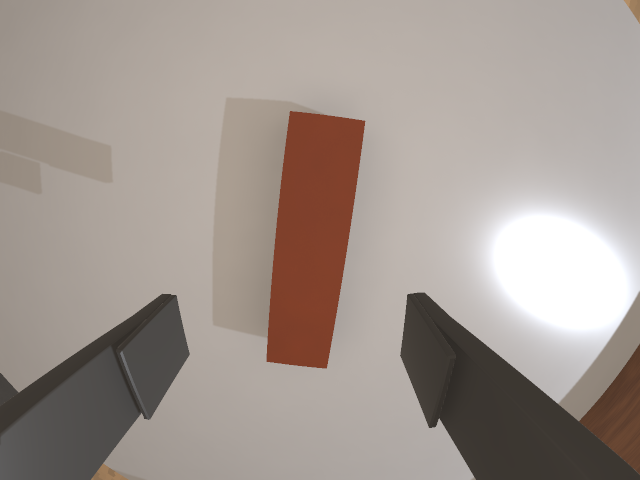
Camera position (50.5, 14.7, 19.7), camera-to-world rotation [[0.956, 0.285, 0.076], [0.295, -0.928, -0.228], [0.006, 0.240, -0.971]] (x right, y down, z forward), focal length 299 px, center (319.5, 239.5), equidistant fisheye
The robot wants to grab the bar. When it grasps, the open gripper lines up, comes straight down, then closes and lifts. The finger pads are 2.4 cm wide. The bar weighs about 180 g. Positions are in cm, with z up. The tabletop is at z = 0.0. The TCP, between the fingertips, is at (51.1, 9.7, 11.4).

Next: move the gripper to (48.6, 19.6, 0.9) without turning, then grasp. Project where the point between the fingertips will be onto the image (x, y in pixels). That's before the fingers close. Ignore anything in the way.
(311, 87)

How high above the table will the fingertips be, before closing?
0.9 cm

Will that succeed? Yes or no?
No

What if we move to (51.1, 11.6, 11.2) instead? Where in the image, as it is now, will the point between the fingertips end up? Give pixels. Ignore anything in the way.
(306, 276)

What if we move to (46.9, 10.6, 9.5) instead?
(192, 248)

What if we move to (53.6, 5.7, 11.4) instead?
(325, 422)

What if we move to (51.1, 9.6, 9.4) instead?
(293, 306)
